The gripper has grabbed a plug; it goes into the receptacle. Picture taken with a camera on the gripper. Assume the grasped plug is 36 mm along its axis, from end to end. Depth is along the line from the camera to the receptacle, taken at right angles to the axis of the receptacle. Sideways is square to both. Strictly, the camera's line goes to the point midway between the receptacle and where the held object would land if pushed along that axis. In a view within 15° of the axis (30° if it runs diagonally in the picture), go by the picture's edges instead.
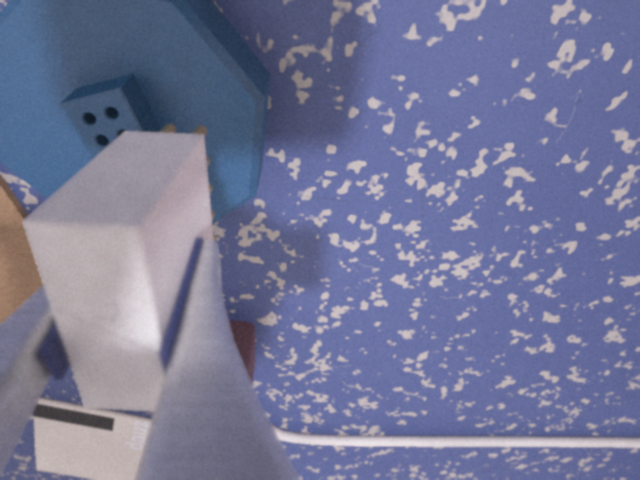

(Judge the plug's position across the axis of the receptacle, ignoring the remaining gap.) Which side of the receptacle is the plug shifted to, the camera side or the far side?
The camera side, 16.7 mm.

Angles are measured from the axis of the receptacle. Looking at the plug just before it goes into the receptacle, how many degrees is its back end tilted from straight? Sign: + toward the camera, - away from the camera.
+5°

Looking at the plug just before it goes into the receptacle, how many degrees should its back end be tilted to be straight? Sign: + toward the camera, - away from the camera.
-5°

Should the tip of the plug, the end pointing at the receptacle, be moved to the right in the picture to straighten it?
No

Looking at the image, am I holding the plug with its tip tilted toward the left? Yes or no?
No

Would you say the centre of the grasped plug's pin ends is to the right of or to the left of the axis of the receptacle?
right

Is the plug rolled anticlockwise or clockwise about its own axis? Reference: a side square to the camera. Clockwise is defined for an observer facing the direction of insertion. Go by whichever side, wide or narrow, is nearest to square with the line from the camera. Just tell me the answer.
anticlockwise

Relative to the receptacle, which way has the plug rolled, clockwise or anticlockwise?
clockwise

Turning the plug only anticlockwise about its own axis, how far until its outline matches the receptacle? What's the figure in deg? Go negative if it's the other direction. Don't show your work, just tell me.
16

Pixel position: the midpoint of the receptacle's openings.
[124, 159]

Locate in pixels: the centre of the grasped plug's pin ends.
[192, 187]

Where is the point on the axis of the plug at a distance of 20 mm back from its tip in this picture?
[155, 249]

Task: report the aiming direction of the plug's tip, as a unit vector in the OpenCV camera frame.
[0.03, -0.53, 0.85]

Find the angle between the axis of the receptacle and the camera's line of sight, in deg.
36

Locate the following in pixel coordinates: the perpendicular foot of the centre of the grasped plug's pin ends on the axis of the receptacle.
[86, 215]

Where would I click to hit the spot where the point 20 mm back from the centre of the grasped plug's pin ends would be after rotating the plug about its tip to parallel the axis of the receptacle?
[160, 263]
